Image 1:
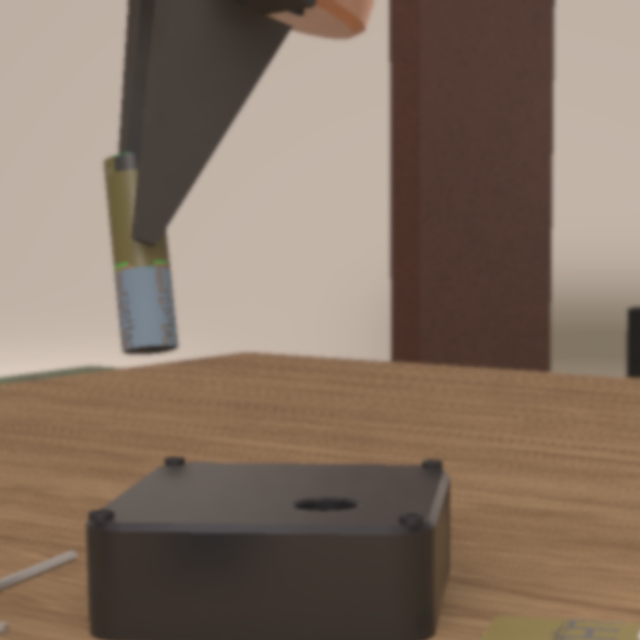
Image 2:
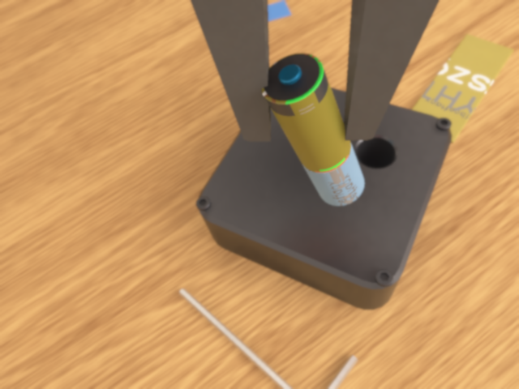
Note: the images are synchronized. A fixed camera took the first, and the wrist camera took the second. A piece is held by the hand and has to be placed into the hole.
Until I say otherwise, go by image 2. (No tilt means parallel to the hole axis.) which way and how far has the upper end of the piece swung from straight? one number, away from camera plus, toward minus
-4°
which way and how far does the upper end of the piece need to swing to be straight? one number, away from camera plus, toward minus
+4°
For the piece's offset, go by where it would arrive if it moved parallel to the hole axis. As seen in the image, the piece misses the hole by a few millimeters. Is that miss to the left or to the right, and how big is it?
To the left, 10.4 mm
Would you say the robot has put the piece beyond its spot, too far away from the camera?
No
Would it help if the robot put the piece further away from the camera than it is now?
Yes
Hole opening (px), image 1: [326, 504]
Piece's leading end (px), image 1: [150, 350]
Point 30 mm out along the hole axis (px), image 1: [325, 389]
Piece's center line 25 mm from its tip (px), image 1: [140, 254]
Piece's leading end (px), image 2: [341, 185]
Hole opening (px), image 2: [376, 151]
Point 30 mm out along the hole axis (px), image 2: [384, 103]
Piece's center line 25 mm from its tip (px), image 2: [320, 140]
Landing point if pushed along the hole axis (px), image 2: [337, 238]
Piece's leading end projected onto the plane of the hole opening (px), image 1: [155, 502]
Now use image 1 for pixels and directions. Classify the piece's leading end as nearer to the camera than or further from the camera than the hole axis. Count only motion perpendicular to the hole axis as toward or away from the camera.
Further
